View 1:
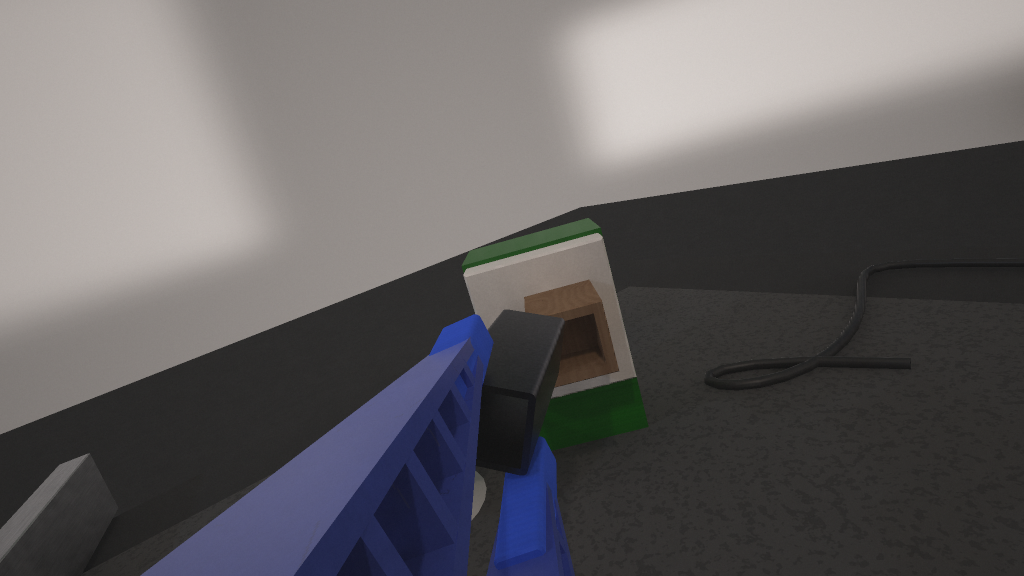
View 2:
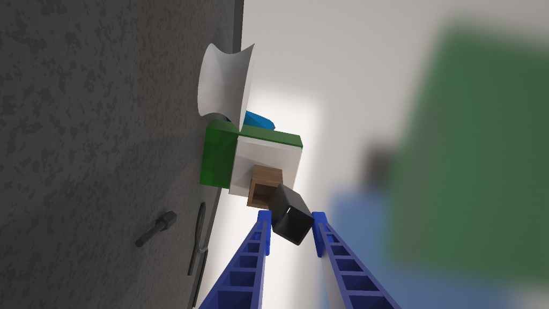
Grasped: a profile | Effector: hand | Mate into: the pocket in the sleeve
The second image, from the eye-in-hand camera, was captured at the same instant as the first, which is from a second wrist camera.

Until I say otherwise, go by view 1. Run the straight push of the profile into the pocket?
No. Swing the profile's back end 12° right, pivoting on its tip. Roll it 21° counterclockwise, as seen from its back end. Shift the profile 14 mm right and 13 mm to the far side. Then guide it straight in.
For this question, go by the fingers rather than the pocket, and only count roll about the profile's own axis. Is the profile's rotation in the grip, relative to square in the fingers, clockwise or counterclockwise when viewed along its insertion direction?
Clockwise
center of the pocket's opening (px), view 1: (573, 346)
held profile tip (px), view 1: (530, 343)
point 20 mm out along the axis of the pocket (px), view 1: (579, 367)
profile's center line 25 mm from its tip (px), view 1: (513, 376)
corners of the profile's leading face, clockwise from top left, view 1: (502, 308), (565, 318), (558, 378), (496, 367)
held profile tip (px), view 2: (283, 199)
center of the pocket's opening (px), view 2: (264, 195)
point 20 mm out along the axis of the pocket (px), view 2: (263, 206)
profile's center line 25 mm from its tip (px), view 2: (288, 210)
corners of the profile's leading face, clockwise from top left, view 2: (280, 182), (301, 195), (287, 215), (266, 203)
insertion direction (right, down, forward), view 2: [0.00, -0.33, 0.94]
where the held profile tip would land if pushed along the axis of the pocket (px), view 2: (282, 185)
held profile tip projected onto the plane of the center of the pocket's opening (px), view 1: (528, 319)
